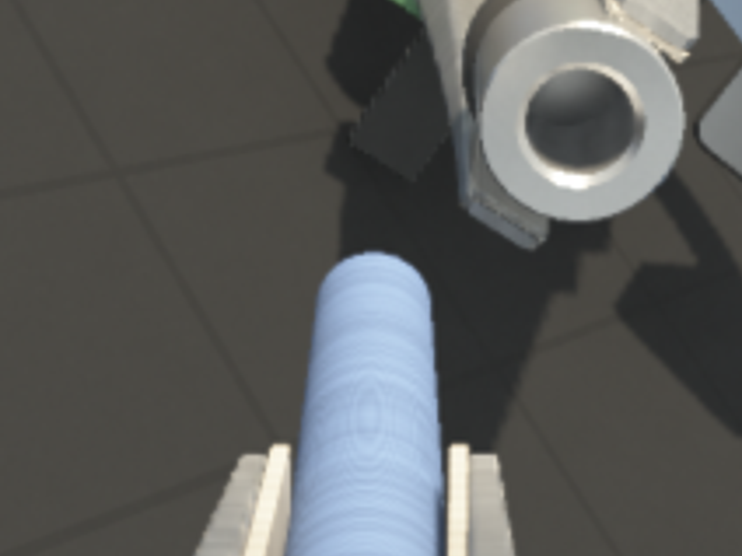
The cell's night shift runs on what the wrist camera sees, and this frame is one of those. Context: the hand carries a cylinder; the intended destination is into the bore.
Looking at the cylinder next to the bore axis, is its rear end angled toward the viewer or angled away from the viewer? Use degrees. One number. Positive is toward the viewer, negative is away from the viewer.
1

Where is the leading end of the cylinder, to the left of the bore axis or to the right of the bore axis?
Left

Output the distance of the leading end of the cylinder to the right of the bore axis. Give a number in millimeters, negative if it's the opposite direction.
-23.8

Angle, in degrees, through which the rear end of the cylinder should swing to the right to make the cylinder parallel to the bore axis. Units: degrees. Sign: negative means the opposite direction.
-2

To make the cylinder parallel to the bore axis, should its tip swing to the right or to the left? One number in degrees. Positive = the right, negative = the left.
2

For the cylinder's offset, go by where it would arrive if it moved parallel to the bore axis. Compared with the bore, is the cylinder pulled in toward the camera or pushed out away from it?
Pushed out

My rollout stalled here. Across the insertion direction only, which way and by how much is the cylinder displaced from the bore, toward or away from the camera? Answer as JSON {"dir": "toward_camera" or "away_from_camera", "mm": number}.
{"dir": "away_from_camera", "mm": 15.4}

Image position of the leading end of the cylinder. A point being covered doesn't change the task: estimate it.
(373, 303)

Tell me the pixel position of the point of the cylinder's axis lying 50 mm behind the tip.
(367, 524)

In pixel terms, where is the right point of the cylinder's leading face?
(418, 300)

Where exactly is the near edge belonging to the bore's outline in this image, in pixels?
(578, 70)

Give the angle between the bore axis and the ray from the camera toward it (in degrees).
16°

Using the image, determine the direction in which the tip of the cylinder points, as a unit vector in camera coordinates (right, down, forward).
[-0.06, -0.26, 0.96]

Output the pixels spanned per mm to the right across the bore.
9.0

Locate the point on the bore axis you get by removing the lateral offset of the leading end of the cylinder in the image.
(589, 152)

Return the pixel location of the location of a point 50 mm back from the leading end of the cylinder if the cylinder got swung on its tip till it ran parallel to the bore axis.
(345, 537)

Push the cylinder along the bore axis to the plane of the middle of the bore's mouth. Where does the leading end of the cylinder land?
(377, 267)
